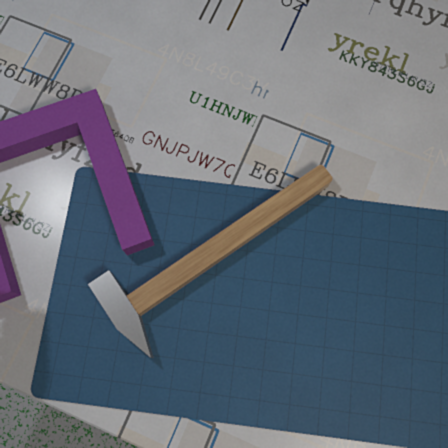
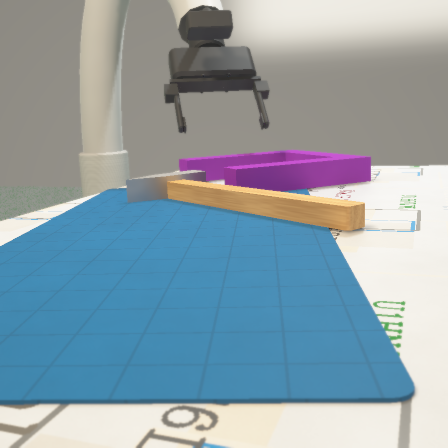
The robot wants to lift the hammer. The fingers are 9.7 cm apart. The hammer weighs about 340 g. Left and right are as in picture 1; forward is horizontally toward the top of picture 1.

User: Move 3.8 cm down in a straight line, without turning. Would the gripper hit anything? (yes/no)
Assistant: yes
